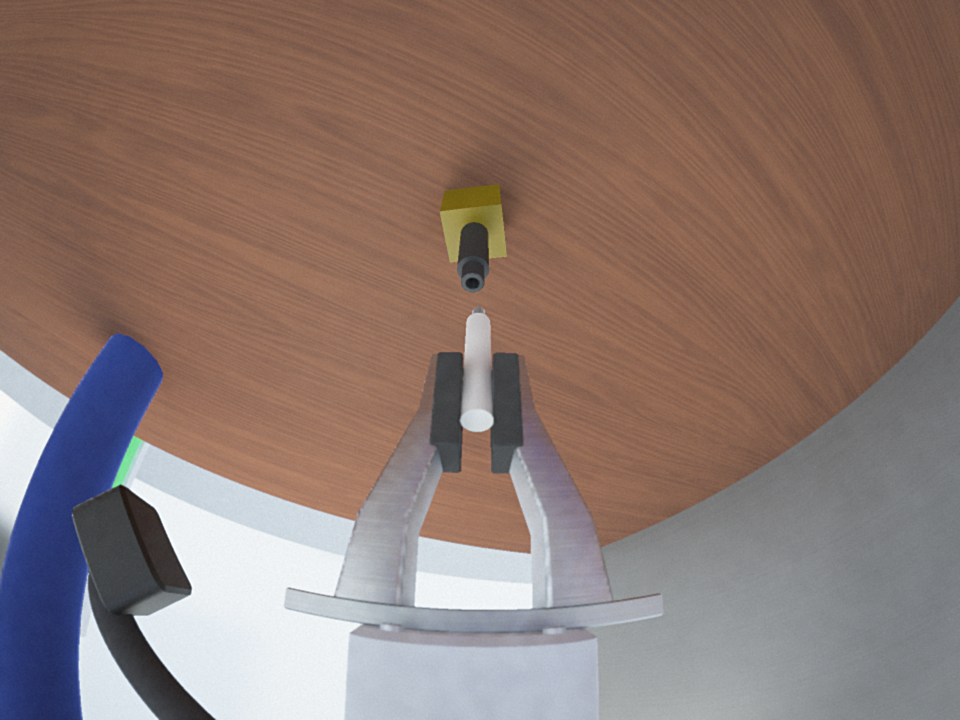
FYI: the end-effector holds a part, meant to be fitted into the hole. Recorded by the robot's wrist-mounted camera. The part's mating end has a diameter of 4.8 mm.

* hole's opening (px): (472, 283)
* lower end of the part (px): (478, 311)
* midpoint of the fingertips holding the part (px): (477, 372)
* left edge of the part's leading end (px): (472, 311)
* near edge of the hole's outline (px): (472, 277)
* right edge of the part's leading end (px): (484, 311)
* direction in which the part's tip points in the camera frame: [0.02, -0.57, 0.82]
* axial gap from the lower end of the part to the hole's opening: 4.4 mm
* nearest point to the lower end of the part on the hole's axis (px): (472, 290)
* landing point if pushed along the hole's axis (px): (478, 304)
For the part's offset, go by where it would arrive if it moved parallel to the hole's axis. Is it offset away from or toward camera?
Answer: Away
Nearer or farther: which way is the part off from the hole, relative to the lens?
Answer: Farther
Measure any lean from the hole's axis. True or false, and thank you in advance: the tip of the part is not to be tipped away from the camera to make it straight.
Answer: True
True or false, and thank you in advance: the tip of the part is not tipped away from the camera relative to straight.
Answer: False
